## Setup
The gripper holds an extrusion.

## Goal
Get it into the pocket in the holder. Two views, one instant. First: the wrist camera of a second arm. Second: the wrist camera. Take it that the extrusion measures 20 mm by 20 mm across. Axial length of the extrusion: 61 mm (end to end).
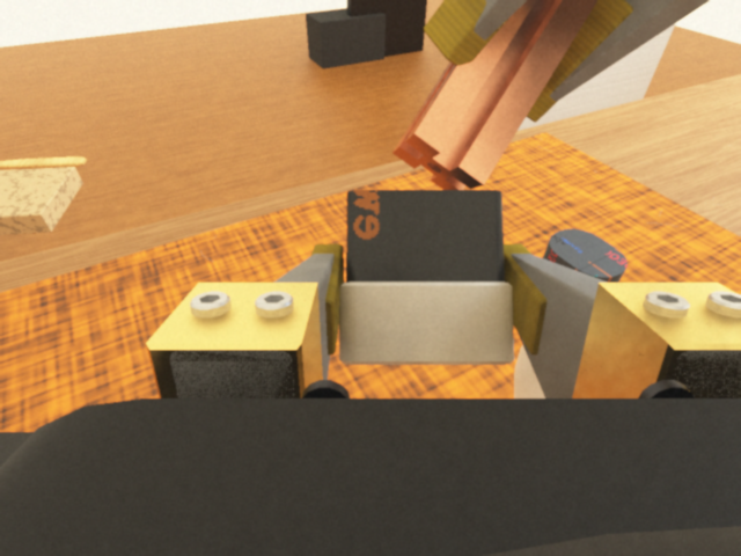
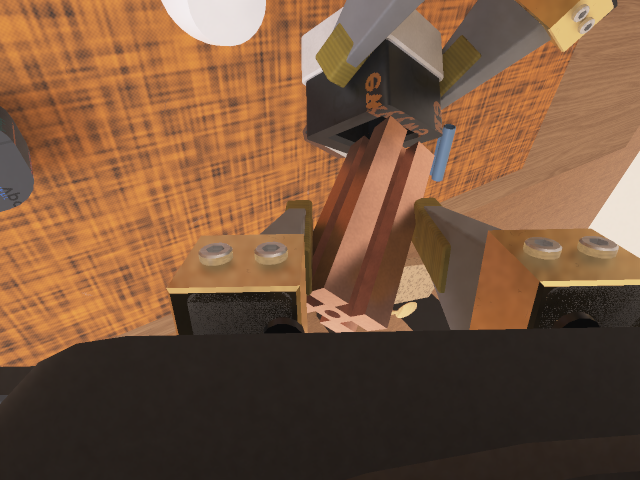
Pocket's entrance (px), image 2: (374,137)
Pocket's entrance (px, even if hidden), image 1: (417,210)
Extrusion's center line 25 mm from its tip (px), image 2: (370,207)
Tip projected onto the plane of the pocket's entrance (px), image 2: (390,126)
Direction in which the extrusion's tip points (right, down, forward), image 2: [0.34, -0.80, 0.50]
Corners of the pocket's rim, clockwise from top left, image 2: (333,137), (381,118), (415,136), (369,151)
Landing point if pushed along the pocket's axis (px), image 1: (435,200)
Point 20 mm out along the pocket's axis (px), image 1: (416,138)
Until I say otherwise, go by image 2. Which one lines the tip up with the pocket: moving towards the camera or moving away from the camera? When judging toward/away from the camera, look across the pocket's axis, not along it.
Away
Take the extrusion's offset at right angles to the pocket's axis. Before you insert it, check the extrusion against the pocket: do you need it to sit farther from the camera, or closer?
Farther
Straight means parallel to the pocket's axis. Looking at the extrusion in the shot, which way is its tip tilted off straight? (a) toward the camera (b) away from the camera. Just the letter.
b
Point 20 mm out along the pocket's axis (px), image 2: (376,191)
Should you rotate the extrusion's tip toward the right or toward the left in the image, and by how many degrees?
Toward the left, 16°
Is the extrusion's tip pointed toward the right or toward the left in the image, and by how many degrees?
Toward the right, 16°
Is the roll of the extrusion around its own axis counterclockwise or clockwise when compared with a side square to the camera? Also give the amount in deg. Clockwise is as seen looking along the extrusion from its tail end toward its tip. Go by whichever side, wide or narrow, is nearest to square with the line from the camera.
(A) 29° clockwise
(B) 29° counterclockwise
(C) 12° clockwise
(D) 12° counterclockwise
A
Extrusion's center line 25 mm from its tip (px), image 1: (486,85)
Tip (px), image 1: (434,167)
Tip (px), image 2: (391,150)
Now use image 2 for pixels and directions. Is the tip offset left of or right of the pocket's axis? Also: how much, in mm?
5.5 mm right
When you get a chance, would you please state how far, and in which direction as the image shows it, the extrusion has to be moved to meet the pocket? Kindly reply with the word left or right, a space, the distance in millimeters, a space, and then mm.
left 5.5 mm
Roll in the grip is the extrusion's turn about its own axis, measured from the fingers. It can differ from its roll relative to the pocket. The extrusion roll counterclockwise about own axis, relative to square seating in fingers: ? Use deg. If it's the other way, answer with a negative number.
-35
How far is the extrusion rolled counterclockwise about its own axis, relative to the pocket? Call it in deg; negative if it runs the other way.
14
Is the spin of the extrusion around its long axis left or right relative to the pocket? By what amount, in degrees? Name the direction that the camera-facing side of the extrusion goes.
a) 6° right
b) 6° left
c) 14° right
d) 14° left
d
